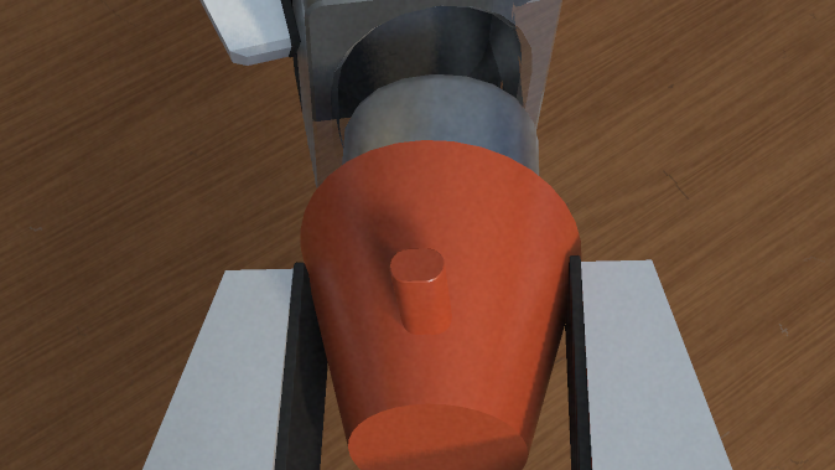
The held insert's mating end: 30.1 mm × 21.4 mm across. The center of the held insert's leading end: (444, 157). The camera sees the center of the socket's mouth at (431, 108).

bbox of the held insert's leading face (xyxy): [350, 75, 533, 224]
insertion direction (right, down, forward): [-0.21, -0.85, 0.48]
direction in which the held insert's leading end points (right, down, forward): [0.01, -0.88, 0.47]
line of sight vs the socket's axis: 51 degrees
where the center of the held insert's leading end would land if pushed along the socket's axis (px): (431, 108)
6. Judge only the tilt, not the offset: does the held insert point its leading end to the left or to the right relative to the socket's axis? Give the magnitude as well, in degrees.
13 degrees right
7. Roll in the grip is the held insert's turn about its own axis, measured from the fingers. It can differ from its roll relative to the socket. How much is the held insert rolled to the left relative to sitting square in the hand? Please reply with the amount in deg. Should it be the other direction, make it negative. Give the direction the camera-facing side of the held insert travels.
0
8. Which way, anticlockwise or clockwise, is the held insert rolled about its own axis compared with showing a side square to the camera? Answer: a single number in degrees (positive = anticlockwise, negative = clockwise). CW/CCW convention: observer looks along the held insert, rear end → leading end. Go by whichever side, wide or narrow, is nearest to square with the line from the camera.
5
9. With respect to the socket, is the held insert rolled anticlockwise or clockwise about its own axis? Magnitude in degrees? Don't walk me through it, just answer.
8 degrees anticlockwise
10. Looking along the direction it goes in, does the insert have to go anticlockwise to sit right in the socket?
No
